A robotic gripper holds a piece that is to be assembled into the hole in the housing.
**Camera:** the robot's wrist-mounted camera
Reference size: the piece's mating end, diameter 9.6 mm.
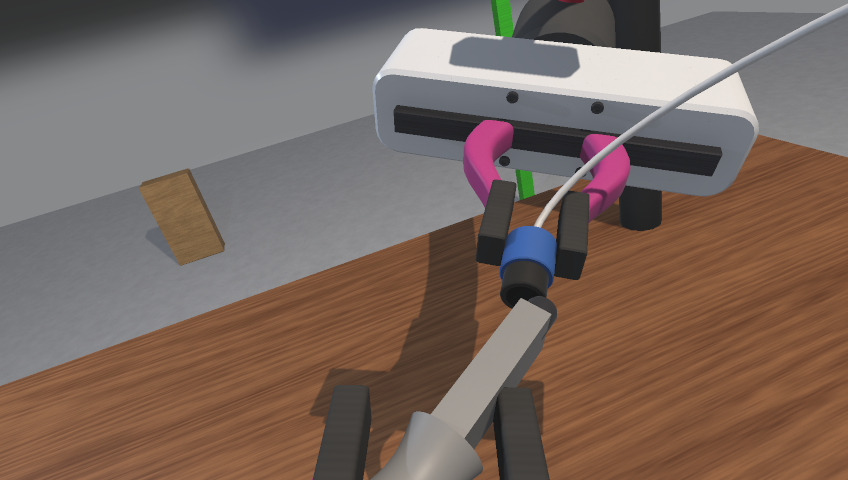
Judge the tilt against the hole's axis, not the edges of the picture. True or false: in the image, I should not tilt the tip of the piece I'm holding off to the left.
False
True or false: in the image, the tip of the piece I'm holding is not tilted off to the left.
True
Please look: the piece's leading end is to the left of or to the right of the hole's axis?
right
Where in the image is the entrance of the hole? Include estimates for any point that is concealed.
[522, 298]
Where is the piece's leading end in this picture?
[544, 306]
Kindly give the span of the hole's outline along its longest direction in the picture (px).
34
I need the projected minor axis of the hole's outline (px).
22
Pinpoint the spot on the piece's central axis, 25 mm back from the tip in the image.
[501, 366]
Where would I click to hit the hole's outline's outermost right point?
[539, 300]
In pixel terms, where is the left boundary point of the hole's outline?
[505, 295]
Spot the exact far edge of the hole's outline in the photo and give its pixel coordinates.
[521, 308]
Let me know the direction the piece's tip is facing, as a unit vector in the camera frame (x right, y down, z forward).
[0.59, -0.57, 0.57]
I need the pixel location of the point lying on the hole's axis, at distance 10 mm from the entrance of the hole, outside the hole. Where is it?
[518, 324]
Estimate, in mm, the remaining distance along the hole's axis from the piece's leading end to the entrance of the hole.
1.7 mm
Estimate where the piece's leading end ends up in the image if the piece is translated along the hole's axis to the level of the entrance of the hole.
[545, 302]
